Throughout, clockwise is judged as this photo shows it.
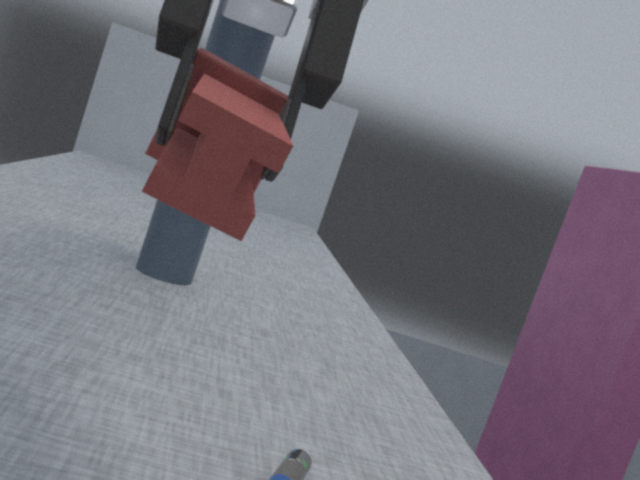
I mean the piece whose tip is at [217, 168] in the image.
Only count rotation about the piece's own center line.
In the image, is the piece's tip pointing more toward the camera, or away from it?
Toward

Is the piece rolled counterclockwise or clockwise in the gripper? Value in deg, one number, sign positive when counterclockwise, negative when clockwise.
-9
